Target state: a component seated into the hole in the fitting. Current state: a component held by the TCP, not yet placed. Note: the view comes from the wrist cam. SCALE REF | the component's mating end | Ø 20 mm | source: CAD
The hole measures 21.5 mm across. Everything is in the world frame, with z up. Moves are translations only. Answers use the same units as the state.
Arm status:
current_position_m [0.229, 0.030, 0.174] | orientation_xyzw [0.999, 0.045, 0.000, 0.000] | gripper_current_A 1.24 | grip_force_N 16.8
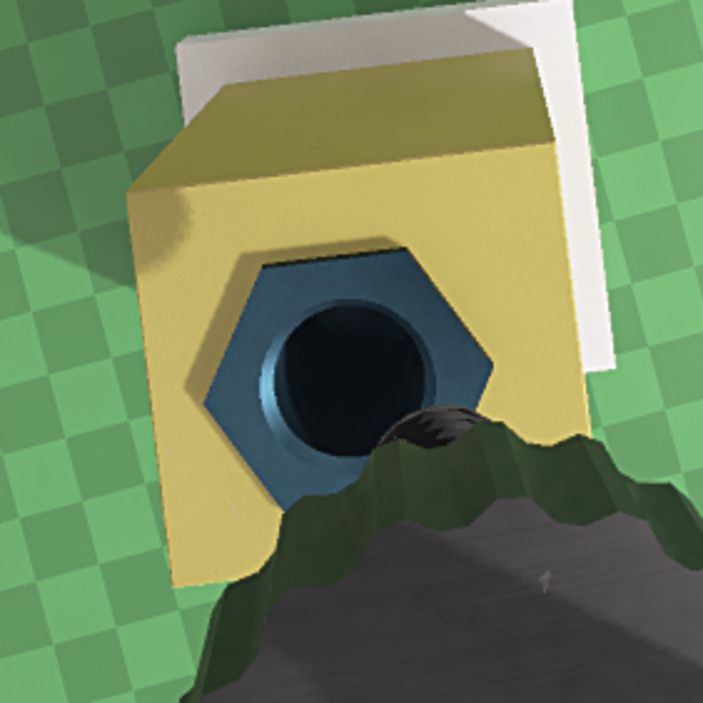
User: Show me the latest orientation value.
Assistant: [0.999, 0.045, 0.000, 0.000]
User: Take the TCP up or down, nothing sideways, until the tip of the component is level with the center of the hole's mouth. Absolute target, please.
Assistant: [0.229, 0.030, 0.150]
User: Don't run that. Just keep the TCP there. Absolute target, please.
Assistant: [0.229, 0.030, 0.174]
